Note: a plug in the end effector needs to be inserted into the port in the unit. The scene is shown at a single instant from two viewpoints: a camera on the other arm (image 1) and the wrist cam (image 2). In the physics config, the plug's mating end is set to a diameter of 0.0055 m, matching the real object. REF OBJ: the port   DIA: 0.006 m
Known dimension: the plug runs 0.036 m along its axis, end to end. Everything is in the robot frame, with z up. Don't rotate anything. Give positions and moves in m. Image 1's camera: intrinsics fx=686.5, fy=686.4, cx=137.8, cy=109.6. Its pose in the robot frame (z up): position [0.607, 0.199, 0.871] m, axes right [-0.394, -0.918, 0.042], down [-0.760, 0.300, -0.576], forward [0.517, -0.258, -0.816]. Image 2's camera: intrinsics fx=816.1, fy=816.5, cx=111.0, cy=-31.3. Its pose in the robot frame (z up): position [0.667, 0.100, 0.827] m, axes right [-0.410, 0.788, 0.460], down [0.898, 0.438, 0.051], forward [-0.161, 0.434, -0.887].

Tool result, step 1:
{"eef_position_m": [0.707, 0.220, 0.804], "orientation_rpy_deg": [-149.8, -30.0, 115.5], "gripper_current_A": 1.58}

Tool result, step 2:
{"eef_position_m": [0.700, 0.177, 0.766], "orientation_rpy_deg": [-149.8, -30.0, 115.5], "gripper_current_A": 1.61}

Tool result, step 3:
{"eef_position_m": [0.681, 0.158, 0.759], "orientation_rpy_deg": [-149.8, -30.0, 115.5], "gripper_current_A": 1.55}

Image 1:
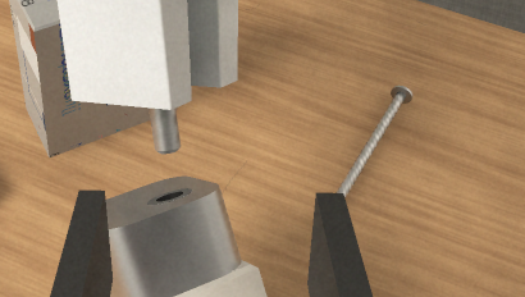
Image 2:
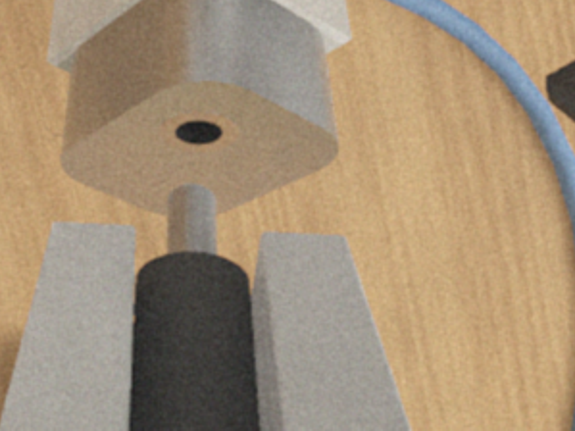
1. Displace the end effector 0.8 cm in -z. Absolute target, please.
[0.681, 0.158, 0.751]
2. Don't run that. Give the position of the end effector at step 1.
[0.707, 0.220, 0.804]
